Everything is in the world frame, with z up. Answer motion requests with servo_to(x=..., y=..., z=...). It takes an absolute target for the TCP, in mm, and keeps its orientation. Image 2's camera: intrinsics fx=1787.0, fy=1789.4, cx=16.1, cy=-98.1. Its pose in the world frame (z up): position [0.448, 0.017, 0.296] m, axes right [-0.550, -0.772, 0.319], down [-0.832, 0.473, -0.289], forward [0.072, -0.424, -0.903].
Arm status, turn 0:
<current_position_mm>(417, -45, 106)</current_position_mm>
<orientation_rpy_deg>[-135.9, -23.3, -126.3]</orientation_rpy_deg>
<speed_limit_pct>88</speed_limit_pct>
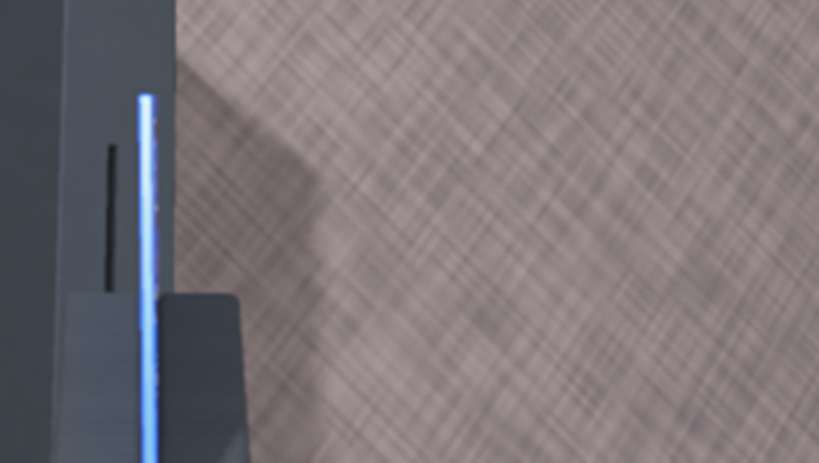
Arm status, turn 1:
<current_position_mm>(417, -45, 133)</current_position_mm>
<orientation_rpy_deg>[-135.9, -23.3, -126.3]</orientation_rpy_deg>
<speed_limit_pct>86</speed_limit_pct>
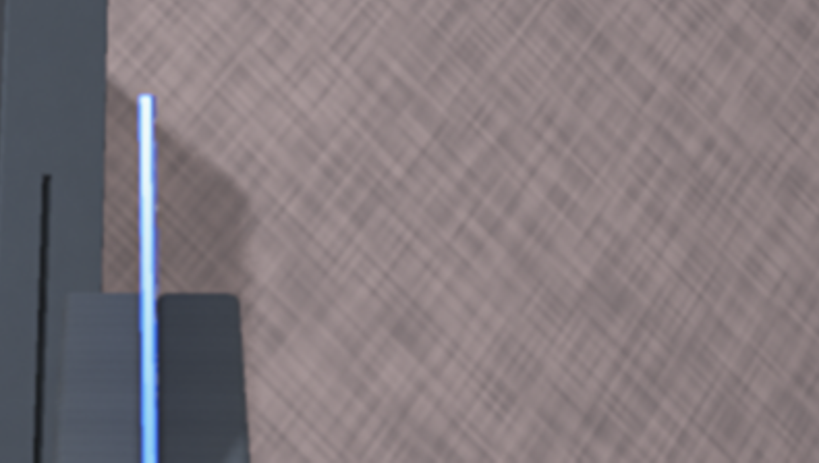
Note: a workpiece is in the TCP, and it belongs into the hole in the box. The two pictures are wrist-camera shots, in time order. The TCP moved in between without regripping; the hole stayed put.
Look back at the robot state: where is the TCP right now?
(417, -45, 133)

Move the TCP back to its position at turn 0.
servo_to(x=417, y=-45, z=106)

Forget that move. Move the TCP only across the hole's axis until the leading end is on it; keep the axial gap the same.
servo_to(x=414, y=-43, z=133)
